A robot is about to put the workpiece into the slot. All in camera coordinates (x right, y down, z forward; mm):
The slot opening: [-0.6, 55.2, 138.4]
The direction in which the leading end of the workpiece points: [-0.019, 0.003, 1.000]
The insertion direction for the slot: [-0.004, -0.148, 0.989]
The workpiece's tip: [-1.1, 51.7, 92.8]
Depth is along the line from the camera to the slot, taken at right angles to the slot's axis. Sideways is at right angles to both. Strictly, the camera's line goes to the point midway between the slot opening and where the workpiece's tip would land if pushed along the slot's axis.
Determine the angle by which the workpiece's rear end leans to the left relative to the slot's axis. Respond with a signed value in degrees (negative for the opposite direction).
-0.8

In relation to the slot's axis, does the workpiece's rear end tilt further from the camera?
No

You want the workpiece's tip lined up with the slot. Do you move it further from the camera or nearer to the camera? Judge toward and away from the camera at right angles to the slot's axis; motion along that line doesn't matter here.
Further

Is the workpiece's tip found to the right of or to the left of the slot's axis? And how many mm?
Left, 0.8 mm
